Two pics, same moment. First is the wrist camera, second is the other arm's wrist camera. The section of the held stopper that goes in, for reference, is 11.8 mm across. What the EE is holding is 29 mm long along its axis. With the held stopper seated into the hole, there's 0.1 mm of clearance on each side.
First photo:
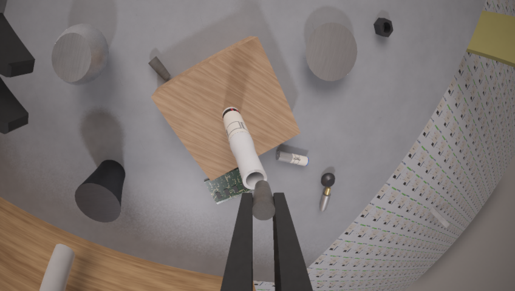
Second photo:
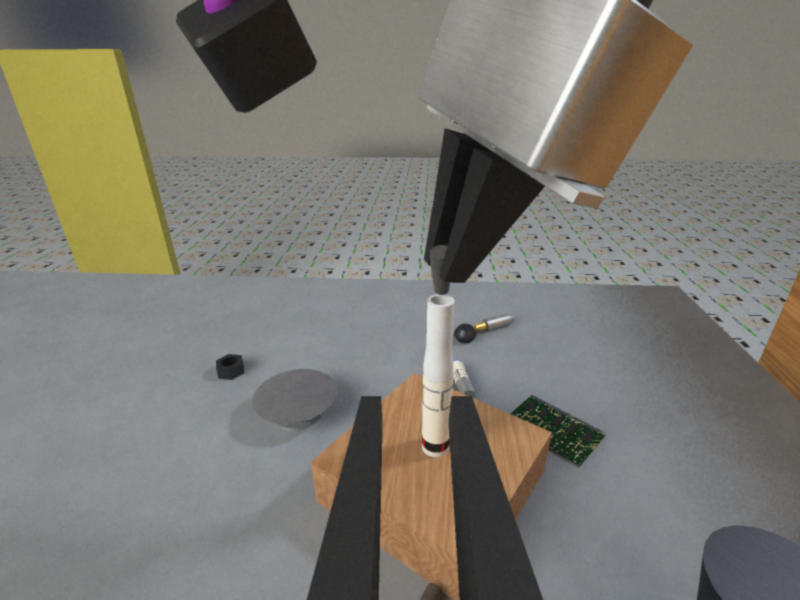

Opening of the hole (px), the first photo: [254, 179]
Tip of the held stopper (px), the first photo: [262, 186]
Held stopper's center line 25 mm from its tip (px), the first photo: [263, 207]
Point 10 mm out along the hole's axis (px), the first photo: [258, 189]
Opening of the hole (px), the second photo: [440, 300]
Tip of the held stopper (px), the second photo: [441, 289]
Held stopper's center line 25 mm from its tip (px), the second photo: [441, 257]
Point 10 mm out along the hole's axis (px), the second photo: [441, 285]
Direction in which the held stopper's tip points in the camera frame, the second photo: [0.07, 0.71, 0.70]
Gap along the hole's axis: 4.8 mm
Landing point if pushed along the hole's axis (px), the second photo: [441, 296]
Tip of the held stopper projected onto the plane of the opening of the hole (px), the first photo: [260, 182]
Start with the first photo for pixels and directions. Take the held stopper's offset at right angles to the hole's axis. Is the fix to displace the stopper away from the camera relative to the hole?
No
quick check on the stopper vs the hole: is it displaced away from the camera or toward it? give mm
away from the camera, 3.7 mm
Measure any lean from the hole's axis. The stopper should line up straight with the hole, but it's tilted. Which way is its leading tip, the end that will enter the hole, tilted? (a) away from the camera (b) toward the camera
a
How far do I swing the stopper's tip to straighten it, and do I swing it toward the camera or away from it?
14°, toward the camera
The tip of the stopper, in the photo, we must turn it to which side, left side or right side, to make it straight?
left
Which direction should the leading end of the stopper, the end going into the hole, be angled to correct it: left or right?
left
